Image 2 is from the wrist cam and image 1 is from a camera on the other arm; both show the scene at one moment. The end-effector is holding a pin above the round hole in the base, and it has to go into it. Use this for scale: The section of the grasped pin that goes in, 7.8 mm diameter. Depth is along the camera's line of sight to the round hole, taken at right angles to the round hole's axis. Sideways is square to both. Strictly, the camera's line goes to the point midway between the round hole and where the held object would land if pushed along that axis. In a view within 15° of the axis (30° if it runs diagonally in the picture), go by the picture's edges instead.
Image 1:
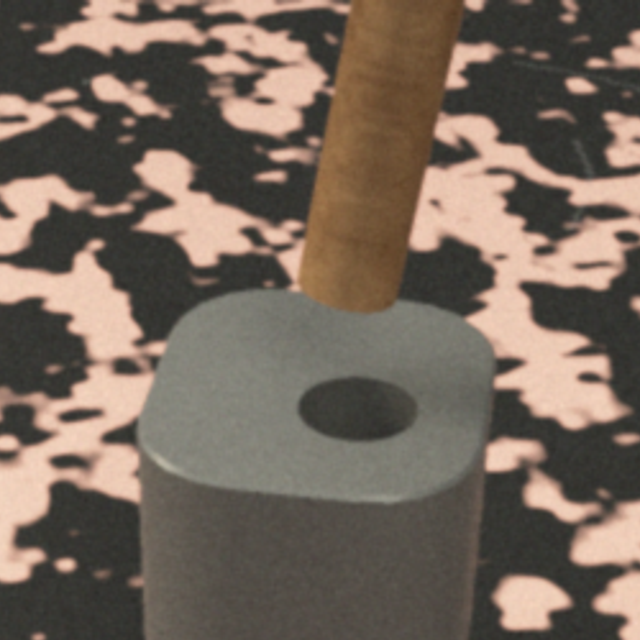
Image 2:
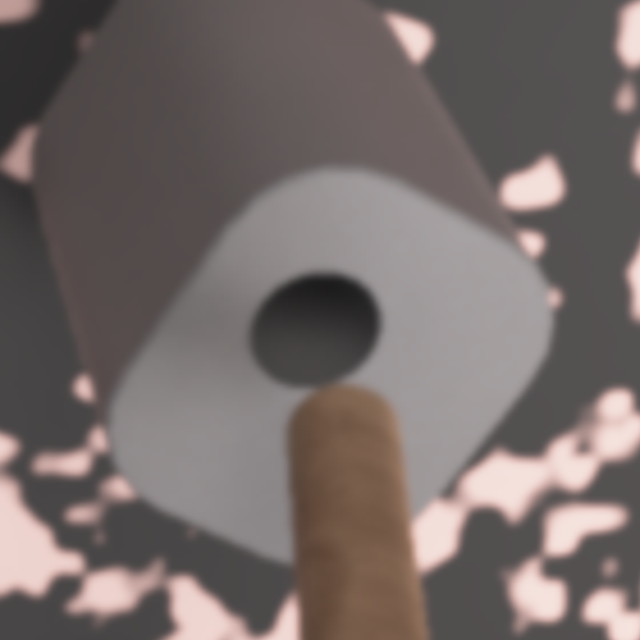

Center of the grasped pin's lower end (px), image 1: [346, 289]
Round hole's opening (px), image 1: [357, 408]
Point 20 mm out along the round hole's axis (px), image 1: [369, 162]
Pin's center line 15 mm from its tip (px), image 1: [389, 91]
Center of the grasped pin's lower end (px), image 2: [342, 433]
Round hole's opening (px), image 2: [315, 331]
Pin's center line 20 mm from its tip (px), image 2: [359, 610]
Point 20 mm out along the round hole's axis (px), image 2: [385, 491]
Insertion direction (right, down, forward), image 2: [-0.18, -0.59, 0.78]
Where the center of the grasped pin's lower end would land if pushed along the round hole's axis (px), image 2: [314, 365]
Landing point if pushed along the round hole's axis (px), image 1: [342, 391]
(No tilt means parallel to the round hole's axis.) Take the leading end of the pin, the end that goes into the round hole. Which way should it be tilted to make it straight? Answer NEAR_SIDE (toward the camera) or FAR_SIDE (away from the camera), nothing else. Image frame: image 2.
NEAR_SIDE
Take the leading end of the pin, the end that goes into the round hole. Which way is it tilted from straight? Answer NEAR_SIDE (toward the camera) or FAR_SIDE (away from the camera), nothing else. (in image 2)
FAR_SIDE
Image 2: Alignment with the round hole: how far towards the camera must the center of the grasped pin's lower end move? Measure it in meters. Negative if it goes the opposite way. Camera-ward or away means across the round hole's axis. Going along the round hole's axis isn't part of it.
0.0026
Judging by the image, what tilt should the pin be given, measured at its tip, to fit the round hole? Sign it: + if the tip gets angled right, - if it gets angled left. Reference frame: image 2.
-10°
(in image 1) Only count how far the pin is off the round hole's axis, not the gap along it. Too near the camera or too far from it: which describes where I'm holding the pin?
Too far from it.
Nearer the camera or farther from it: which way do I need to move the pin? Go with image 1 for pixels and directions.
Nearer the camera.
